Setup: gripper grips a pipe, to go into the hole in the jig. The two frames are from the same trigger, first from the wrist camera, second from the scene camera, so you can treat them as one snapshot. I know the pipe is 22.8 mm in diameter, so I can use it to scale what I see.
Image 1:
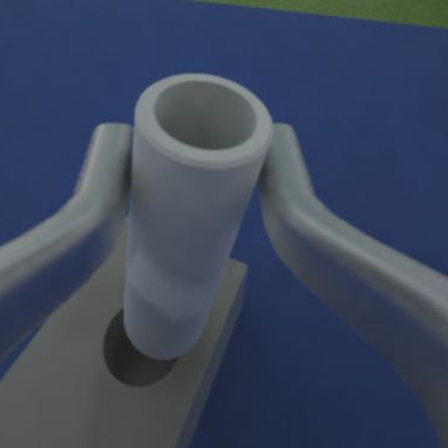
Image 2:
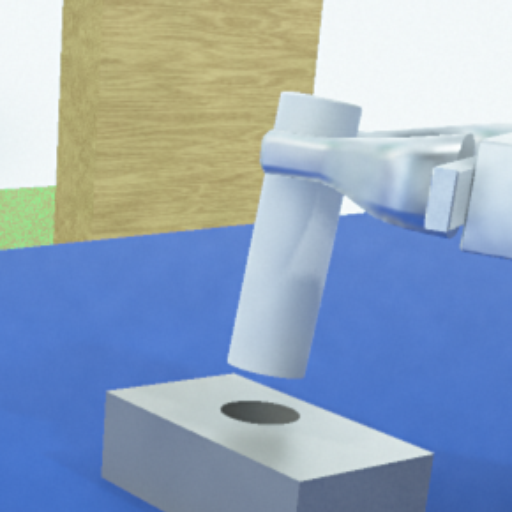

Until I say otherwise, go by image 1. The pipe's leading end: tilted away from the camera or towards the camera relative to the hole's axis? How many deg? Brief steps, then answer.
Leading end at (164, 312)
50 mm back along its center line: (186, 205)
If it were straight, that would be at (153, 192)
The difference has a component of 16.9 px towards the camera
At about 3.85 px/mm, that's 16.9 / 3.85 = 4.4 mm
Its top leans asin(4.4 / 50) = 5° that way, so its leading end points away from the camera
Answer: Away, 5°
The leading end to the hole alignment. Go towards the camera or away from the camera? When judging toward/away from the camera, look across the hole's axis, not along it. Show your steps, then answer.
Image 1: leading end at (164, 312), hole at (143, 339)
Image 2: leading end at (265, 368), hole at (260, 412)
Let g be the gap along the axis, d the offset away from image 1's camera, and s the offset to the right in image 1
s ≈ 6.9 mm
In image 1 it looks 4.7 mm out along the axis: 0.4 g + 0.91 d - 0.06 s = 4.7
In image 2 it looks 12.6 mm out along the axis: 0.96 g + 0.04 d + 0.28 s = 12.6
Solving: g = 11.1 mm, d = 0.7 mm
Answer: Towards
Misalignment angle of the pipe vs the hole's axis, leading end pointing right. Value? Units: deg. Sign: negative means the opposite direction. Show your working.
Leading end at (164, 312)
50 mm back along its center line: (186, 205)
If it were straight, that would be at (153, 192)
The difference has a component of 29.3 px right
At about 4.86 px/mm, that's 29.3 / 4.86 = 6.0 mm
Its top leans asin(6.0 / 50) = 7° that way, so its leading end points left
Answer: -7
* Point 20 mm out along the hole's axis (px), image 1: (137, 304)
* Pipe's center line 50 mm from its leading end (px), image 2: (302, 193)
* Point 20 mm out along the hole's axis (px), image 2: (267, 344)
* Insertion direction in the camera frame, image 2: [-0.07, 0.92, 0.37]
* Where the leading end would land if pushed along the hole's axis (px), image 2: (262, 405)
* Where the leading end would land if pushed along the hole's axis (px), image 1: (166, 331)
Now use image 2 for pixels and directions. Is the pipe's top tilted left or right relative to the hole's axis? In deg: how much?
Right, 6°
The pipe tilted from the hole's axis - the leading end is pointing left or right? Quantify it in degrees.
Left, 6°
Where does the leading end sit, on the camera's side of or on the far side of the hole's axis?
Far side
